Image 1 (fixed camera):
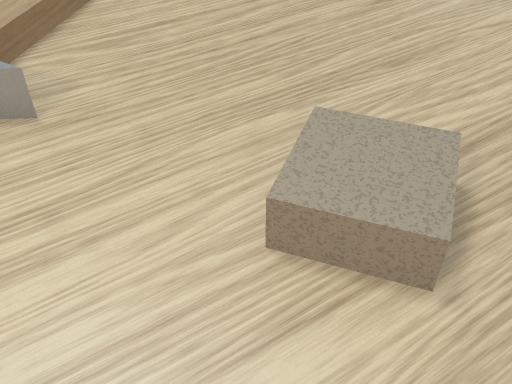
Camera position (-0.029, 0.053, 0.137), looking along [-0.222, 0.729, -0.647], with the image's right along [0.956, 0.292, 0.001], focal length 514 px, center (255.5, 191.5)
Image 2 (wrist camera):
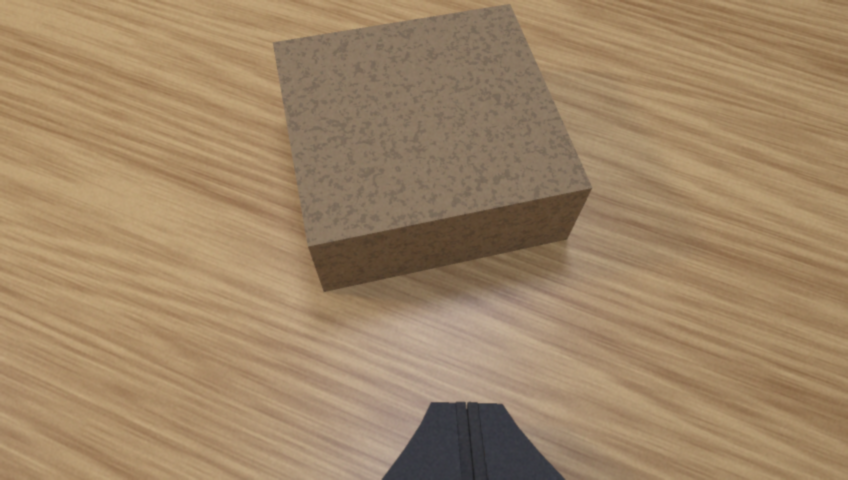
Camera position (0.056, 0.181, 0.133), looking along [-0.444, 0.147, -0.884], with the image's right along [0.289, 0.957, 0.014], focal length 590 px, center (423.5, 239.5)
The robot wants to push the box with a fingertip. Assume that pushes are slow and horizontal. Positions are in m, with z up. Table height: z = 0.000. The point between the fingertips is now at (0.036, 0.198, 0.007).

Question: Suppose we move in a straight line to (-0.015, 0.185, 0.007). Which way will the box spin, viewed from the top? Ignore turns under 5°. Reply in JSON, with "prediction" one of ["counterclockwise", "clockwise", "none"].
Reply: {"prediction": "clockwise"}

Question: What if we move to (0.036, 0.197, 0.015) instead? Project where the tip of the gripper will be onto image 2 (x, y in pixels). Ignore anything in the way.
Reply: (464, 414)
